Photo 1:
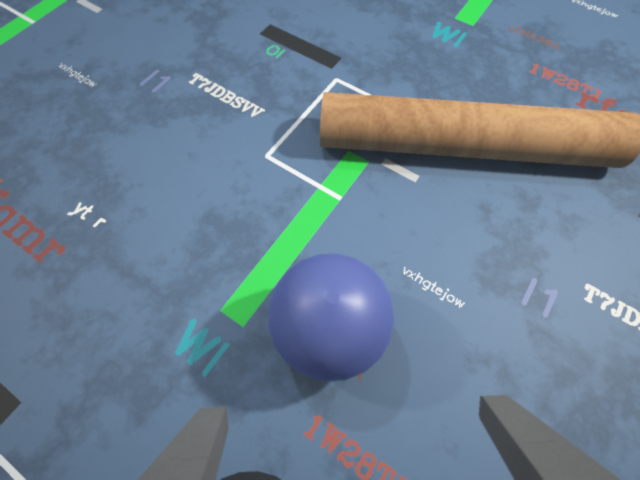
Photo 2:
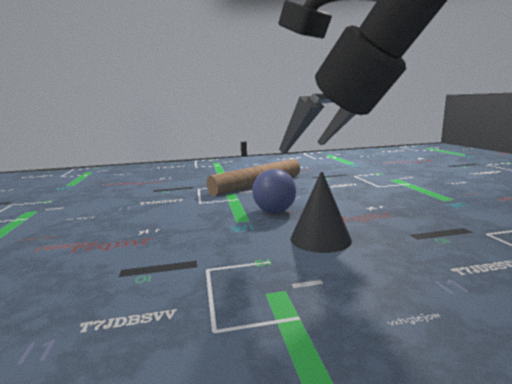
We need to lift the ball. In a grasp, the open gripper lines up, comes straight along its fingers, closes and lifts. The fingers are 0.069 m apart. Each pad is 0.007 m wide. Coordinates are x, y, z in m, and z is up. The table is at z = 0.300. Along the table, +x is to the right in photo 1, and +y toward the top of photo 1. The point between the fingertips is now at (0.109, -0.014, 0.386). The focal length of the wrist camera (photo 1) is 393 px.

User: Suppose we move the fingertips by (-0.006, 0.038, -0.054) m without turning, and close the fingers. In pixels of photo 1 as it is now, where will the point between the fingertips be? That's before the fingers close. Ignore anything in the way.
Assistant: (326, 320)

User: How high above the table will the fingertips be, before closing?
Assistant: 0.032 m

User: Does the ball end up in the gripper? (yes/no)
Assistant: yes

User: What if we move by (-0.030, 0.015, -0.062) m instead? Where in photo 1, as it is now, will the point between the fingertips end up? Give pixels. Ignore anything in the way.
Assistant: (271, 379)
